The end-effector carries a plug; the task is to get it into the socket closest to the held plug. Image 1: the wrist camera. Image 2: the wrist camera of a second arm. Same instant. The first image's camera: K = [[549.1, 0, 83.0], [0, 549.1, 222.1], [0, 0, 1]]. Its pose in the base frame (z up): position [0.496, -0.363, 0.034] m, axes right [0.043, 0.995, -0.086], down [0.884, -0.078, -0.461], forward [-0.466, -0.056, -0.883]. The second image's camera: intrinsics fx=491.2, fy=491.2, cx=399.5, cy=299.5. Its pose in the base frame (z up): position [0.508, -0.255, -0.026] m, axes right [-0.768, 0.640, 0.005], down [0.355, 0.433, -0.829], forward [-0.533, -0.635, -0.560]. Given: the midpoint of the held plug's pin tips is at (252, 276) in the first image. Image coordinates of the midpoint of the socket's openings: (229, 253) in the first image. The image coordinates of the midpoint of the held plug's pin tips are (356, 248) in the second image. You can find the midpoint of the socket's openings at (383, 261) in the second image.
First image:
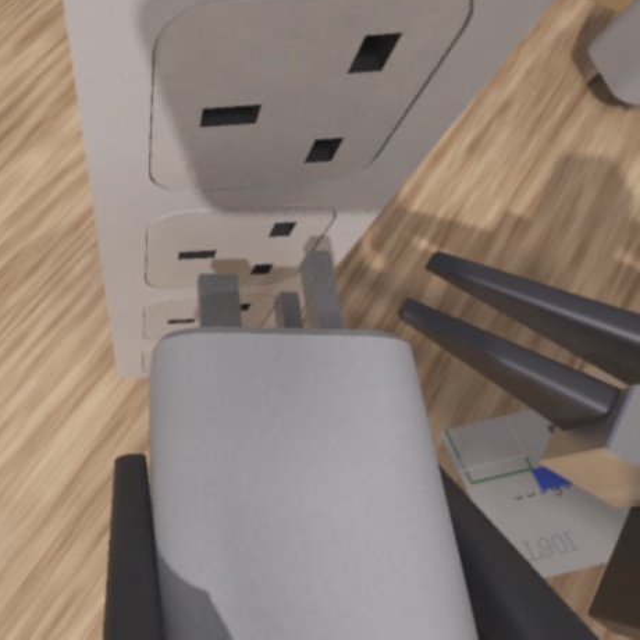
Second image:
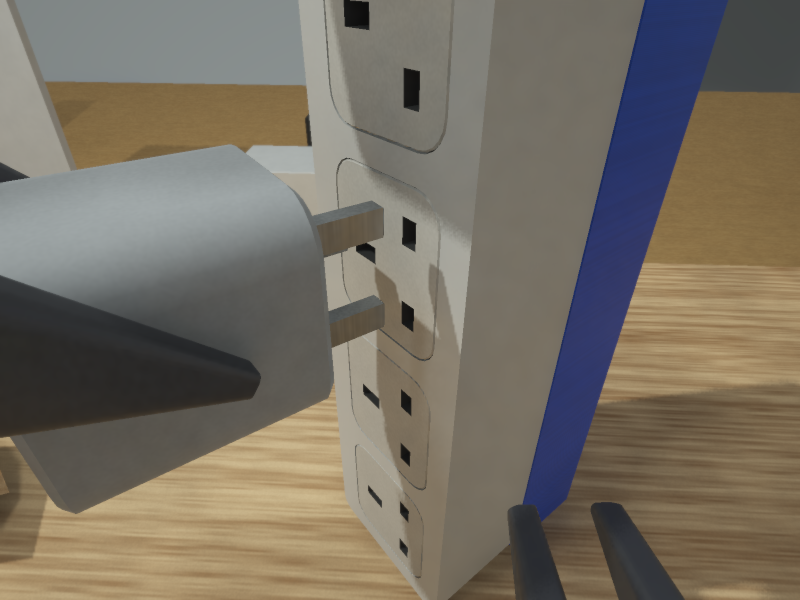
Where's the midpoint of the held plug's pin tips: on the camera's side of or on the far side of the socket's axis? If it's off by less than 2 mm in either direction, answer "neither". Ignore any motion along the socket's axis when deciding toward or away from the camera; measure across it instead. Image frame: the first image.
camera's side
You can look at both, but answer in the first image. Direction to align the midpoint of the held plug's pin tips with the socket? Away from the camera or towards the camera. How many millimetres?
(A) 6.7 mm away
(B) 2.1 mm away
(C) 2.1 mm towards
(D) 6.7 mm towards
A
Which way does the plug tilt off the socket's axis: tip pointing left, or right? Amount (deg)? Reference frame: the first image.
right, 4°
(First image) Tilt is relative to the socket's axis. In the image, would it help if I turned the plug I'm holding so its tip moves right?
No
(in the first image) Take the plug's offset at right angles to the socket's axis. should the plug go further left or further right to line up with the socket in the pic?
further left
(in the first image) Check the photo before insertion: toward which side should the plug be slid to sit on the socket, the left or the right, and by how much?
The left, 4.0 mm
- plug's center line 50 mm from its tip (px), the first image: (280, 549)
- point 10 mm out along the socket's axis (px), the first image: (236, 293)
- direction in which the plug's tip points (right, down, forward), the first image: [0.04, -0.89, 0.46]
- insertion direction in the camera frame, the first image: [-0.02, -0.89, 0.46]
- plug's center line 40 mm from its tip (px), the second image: (166, 307)
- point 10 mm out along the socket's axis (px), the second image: (348, 274)
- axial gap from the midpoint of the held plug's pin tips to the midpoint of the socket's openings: 9.0 mm
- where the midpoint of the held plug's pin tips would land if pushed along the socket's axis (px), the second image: (389, 237)
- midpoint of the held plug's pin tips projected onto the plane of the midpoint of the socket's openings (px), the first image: (245, 238)
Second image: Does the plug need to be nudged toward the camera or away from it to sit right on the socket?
Away from it
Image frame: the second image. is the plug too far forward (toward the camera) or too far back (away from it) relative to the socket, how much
too far forward, 6.2 mm
